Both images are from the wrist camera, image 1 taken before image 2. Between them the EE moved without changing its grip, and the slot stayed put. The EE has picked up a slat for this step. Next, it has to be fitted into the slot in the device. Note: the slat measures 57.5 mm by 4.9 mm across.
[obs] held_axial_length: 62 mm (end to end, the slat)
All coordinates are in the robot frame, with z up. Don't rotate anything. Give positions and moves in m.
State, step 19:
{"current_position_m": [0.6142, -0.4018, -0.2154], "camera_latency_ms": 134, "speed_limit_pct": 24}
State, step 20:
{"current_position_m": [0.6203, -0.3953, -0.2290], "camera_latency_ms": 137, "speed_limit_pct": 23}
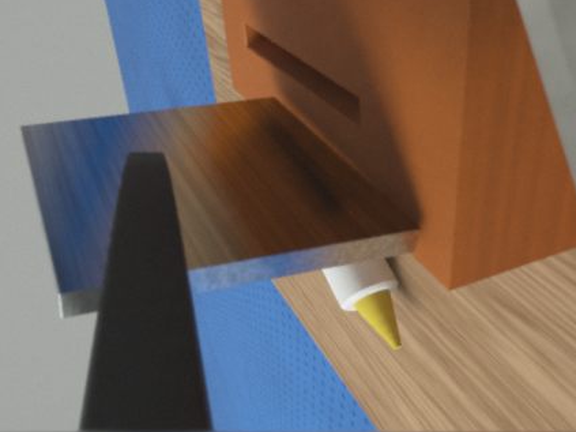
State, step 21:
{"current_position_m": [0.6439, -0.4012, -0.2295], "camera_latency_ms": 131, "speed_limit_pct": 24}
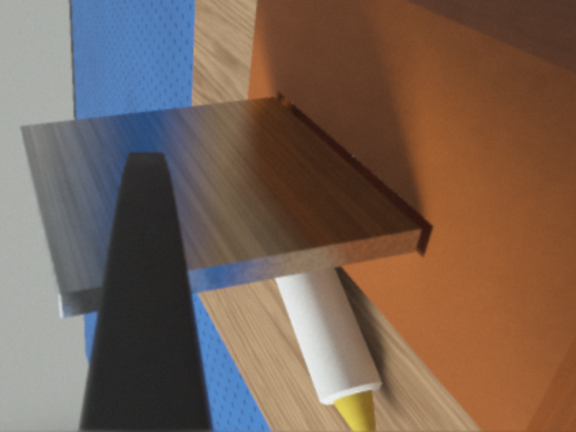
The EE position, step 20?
[0.6203, -0.3953, -0.2290]
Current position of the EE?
[0.6439, -0.4012, -0.2295]
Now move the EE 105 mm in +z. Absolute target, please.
[0.6439, -0.4012, -0.1245]
